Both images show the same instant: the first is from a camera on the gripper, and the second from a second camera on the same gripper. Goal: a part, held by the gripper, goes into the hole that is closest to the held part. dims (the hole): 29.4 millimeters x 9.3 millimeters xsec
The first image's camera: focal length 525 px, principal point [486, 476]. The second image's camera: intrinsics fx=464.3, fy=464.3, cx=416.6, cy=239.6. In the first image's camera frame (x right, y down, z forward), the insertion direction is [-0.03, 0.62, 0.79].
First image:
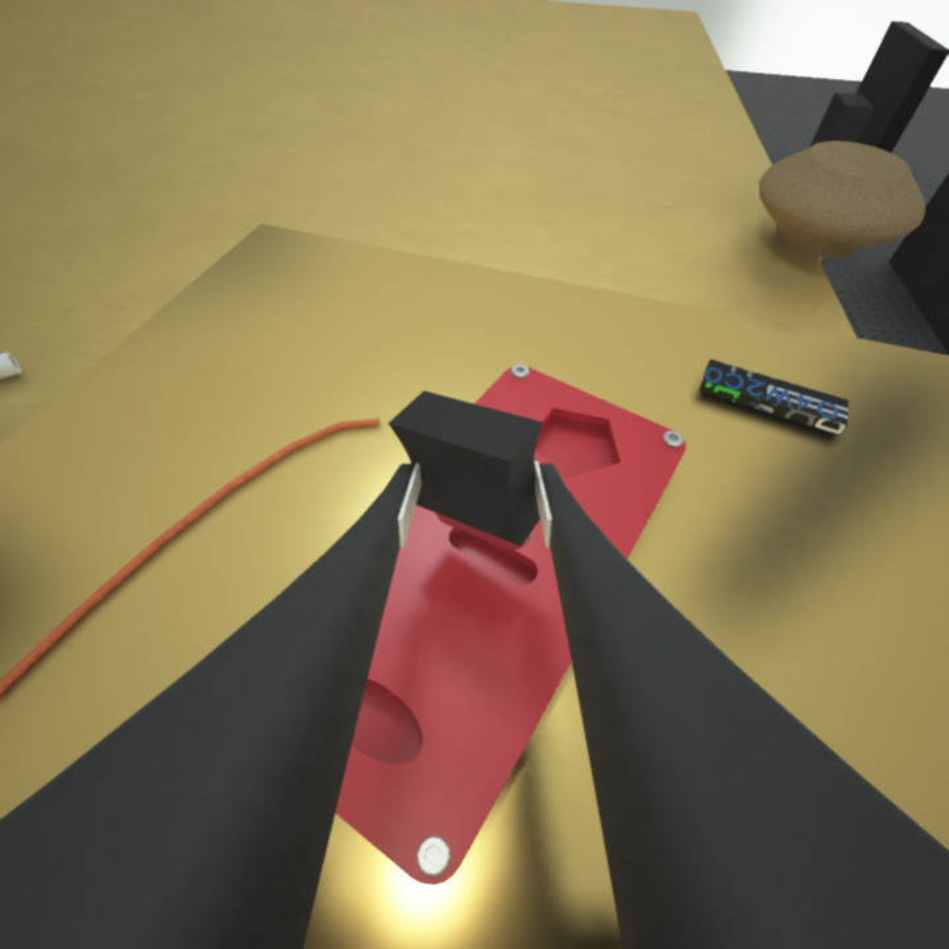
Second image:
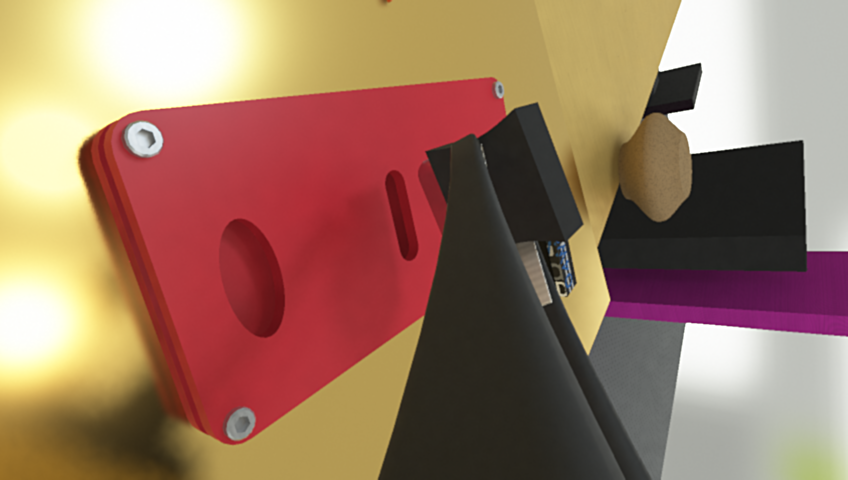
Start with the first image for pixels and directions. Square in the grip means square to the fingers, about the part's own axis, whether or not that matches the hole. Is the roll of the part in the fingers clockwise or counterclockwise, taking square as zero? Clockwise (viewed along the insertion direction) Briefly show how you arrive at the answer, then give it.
Across its leading end, its midline runs from [441, 508] to [528, 542]
Square in the fingers, that would run from [432, 528] to [534, 520]
So it's rolled about 32° clockwise
Answer: clockwise
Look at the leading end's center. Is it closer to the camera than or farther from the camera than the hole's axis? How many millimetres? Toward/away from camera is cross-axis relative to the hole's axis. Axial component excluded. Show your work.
The first image: leading end at [483, 524], hole at [492, 553]
The second image: leading end at [441, 209], hole at [402, 216]
Let g be the gap along the axis, d the offset away from the first image's camera, and s the offset to the right in the first image
s ≈ -3.2 mm
In the first image it looks 7.2 mm out along the axis: 0.5 g + 0.87 d + 0.02 s = 7.2
In the second image it looks 11.1 mm out along the axis: 0.75 g + 0.49 d + 0.44 s = 11.1
Solving: g = 18.0 mm, d = -2.0 mm
Answer: 2.0 mm closer
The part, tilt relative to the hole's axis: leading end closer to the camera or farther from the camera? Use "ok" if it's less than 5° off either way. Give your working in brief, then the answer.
If it were straight, the part would be seen about 33° from end-on
It's seen about 42° from end-on
Its rear end leans 42 - 33 = 9° farther from the camera, so its leading end points closer to the camera
Answer: closer
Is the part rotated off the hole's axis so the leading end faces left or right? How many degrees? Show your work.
Leading end at [483, 524]
30 mm back along its center line: [466, 437]
If it were straight, that would be at [487, 450]
The difference has a component of 22.3 px left
At about 4.46 px/mm, that's 22.3 / 4.46 = 5.0 mm
Its rear end leans asin(5.0 / 30) = 10° that way, so its leading end points right
Answer: 10° right
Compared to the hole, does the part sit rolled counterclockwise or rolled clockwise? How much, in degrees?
1° counterclockwise
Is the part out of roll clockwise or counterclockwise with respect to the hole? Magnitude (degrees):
1° counterclockwise
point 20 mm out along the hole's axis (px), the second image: [454, 212]
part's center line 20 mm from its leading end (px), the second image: [500, 188]
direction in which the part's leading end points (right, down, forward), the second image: [-0.73, 0.23, 0.64]
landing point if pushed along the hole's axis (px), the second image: [394, 213]
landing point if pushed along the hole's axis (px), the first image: [481, 558]
